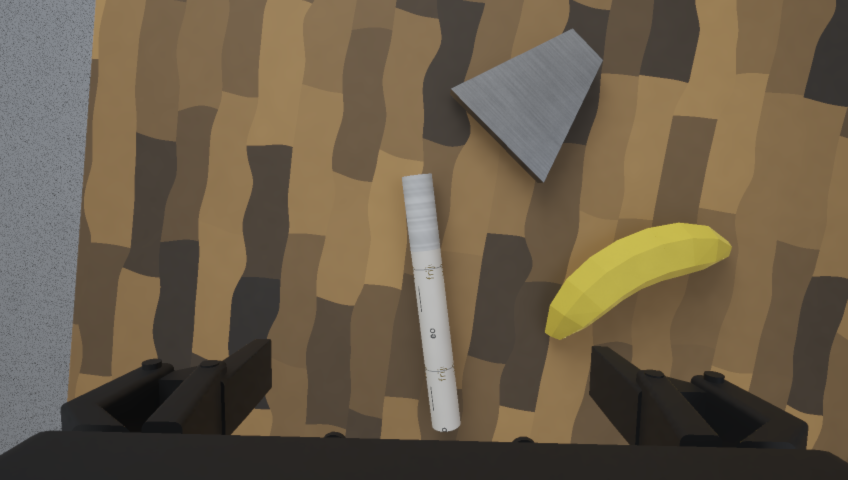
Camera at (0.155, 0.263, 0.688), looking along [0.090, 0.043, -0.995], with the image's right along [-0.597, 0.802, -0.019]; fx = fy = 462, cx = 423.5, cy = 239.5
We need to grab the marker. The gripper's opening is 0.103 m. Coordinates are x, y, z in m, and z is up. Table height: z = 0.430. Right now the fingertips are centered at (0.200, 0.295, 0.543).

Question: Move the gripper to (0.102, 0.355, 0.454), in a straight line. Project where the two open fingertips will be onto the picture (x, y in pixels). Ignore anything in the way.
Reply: (540, 218) and (747, 222)

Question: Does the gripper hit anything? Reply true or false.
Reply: false

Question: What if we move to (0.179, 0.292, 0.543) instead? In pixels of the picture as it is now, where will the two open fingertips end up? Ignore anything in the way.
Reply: (301, 307) and (624, 313)

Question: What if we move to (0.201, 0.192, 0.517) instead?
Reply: (68, 177) and (344, 181)

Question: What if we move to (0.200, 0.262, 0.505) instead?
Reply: (237, 281) and (492, 286)

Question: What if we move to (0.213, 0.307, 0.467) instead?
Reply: (329, 342) and (539, 347)
